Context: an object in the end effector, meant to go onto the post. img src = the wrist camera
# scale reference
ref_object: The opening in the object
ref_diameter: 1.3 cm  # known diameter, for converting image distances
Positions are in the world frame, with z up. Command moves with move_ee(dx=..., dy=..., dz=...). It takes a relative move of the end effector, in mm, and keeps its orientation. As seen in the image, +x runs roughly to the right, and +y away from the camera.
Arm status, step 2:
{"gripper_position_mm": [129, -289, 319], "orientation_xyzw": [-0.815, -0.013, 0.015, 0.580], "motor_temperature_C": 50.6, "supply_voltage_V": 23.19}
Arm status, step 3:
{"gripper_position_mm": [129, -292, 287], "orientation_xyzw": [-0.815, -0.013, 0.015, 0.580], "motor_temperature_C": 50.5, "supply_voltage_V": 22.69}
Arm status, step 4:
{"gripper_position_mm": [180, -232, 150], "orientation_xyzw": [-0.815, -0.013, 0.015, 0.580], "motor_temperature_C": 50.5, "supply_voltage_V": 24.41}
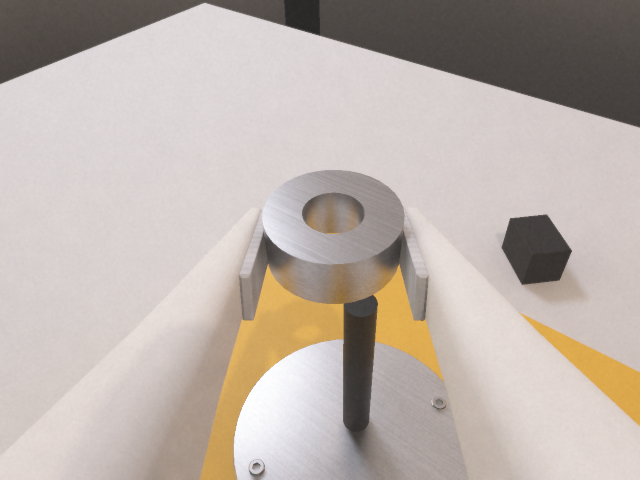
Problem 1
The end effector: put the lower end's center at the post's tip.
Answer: move_ee(dx=7, dy=11, dz=-30)
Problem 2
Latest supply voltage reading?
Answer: 24.41 V
